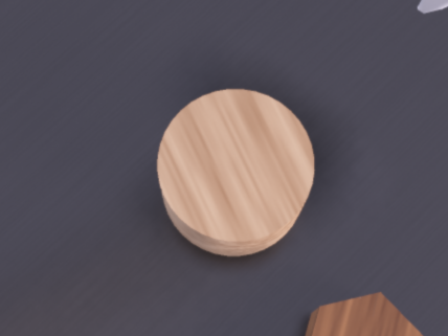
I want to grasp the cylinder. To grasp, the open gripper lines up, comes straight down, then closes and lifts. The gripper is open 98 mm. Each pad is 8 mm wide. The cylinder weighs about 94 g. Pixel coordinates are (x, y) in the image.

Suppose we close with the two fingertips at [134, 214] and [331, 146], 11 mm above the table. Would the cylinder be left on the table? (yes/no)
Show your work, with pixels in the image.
Way in: clear.
The fingers overlap it by 33 mm from their tips.
Width at the pads: 67 mm
Once gripped, the pads press on it head-on.
Weight: about 94 g
Center of mass: [234, 175], 0 mm horizontally from the middle of where it's gripped
The pads can hold that.
Answer: no
